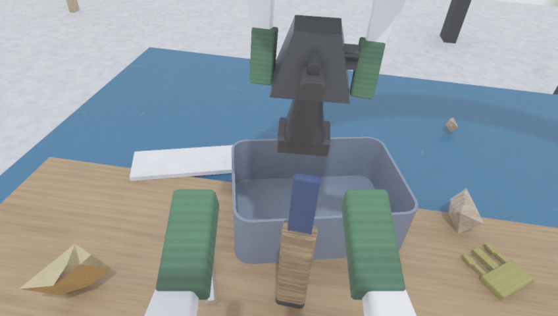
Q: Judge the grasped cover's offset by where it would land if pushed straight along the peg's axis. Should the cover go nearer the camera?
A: Yes
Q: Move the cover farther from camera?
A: No
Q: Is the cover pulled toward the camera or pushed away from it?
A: pushed
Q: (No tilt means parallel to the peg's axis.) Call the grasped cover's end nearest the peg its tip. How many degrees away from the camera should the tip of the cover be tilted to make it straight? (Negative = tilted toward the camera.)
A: -14°
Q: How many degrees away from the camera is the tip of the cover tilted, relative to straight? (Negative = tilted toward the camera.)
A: 14°
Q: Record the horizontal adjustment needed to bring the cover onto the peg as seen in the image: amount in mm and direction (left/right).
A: 5 mm right
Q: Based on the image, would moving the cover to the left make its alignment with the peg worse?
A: Yes
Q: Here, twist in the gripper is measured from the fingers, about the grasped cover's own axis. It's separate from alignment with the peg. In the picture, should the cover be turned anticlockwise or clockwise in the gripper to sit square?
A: clockwise
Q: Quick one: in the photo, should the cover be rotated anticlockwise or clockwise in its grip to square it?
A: It should be rotated clockwise in its grip.
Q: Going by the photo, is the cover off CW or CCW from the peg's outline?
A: It's off 6° CCW.
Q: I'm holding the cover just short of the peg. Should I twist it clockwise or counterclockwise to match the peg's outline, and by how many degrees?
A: Clockwise, 6 degrees.
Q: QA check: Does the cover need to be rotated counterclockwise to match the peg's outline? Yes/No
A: No
